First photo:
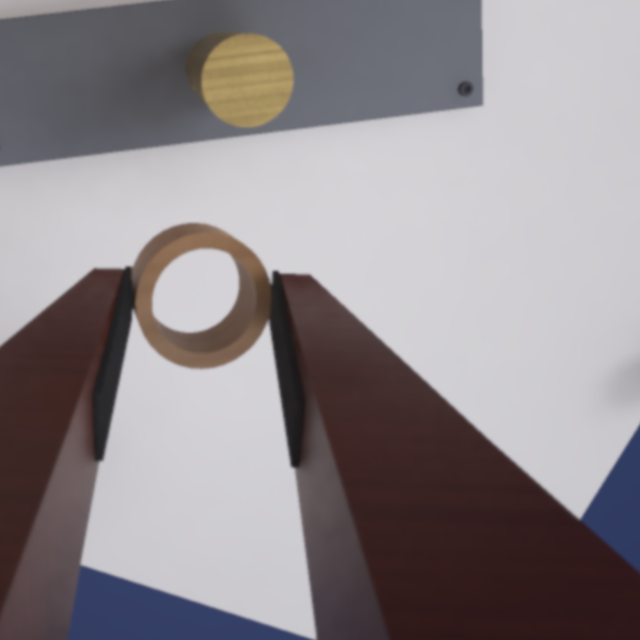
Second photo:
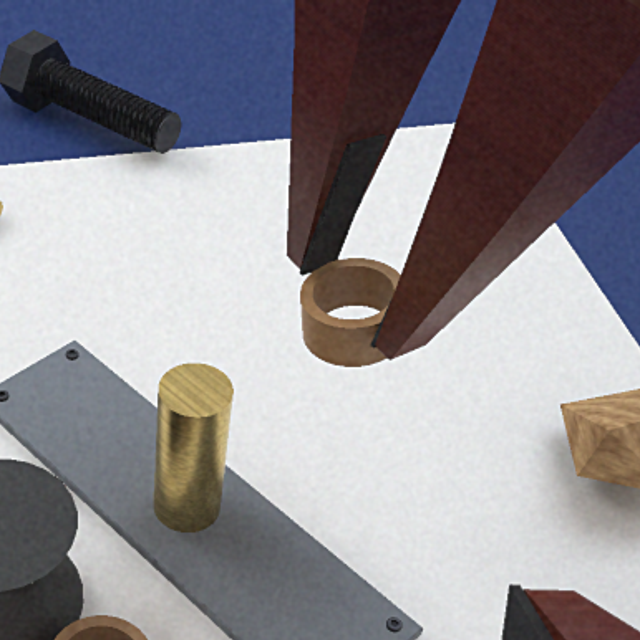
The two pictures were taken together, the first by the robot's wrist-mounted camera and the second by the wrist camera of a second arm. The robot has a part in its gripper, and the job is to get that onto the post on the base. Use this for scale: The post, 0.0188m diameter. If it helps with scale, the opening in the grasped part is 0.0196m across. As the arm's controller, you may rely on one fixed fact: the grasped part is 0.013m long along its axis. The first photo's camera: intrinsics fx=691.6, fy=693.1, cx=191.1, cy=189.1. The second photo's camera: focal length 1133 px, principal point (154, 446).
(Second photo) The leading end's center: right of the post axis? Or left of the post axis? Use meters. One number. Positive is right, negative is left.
0.0367
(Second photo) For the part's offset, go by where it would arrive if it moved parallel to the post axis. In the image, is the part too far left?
No
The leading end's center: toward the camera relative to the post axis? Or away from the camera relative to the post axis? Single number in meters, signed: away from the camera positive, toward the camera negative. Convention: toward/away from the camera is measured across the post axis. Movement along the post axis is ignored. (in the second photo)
0.0205
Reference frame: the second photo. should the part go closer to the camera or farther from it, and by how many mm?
closer to the camera, 20.5 mm
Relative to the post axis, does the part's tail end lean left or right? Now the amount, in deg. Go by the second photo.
10° left
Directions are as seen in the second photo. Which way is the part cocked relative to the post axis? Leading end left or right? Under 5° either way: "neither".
right
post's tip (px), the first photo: (247, 81)
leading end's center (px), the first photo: (192, 285)
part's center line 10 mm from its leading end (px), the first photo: (201, 297)
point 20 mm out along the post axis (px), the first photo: (265, 89)
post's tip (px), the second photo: (195, 389)
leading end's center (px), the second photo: (353, 331)
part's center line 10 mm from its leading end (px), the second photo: (353, 302)
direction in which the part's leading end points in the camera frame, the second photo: [0.14, 0.66, 0.74]
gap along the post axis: 0.0076 m
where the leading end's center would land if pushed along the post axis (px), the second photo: (349, 353)
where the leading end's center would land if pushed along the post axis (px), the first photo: (189, 272)
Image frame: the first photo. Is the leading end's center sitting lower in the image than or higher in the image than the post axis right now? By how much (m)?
0.0404 m lower
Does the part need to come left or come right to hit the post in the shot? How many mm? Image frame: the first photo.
Right, 11.8 mm
